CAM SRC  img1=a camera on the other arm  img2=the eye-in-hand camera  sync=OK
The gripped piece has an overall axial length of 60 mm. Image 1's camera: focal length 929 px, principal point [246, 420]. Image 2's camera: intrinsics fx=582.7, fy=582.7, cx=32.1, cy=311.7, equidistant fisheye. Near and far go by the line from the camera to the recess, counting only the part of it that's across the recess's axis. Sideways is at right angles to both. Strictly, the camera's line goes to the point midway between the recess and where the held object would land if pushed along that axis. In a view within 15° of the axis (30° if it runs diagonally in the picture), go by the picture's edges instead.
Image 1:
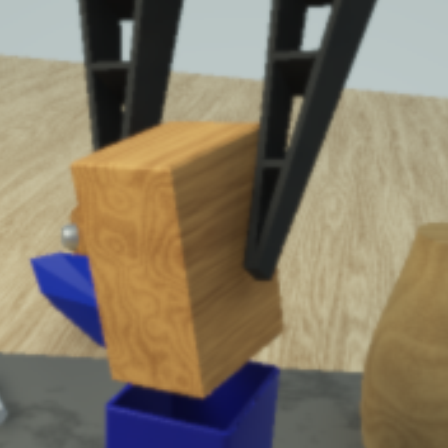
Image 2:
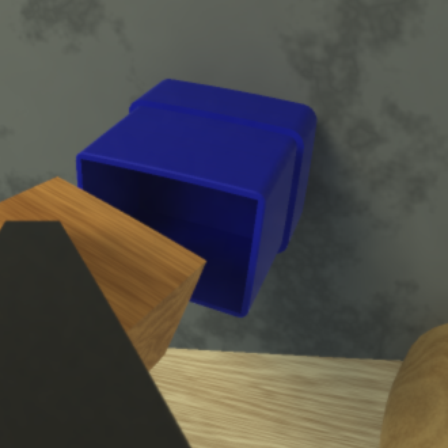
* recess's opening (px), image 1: [197, 384]
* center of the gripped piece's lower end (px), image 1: [201, 357]
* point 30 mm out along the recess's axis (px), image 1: [203, 288]
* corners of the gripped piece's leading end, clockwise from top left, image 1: [117, 380], [199, 322], [280, 334], [203, 398]
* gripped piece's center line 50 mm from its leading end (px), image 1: [175, 180]
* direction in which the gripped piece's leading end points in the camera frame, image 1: [0.10, 0.86, 0.49]
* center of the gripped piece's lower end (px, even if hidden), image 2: [114, 265]
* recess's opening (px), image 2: [163, 236]
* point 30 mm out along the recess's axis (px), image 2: [107, 305]
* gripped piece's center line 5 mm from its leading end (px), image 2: [103, 273]
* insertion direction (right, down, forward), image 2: [0.55, -0.59, 0.59]
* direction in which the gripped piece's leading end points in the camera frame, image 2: [0.63, -0.43, 0.65]
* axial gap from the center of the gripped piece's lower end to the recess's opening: 12.7 mm
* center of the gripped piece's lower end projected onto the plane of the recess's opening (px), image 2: [136, 239]
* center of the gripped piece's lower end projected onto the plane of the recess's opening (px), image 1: [198, 397]
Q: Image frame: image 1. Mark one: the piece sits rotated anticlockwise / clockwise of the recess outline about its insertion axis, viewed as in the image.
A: clockwise
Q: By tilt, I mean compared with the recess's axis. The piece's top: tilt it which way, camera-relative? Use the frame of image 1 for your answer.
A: Away from the camera.
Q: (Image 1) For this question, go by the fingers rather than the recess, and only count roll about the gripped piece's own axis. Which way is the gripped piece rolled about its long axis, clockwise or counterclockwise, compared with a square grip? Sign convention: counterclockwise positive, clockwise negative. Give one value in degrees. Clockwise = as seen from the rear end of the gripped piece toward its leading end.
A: -12.5
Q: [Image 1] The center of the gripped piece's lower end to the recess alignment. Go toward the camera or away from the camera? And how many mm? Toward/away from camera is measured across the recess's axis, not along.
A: away, 8.2 mm
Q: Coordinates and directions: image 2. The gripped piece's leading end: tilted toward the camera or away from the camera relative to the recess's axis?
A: away
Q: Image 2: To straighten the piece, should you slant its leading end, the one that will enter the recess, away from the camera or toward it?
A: toward
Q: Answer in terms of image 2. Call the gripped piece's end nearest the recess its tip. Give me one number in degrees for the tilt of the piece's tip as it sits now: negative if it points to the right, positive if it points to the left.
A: -9.0°
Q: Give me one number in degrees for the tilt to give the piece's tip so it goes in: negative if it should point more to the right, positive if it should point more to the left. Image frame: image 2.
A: +9.0°
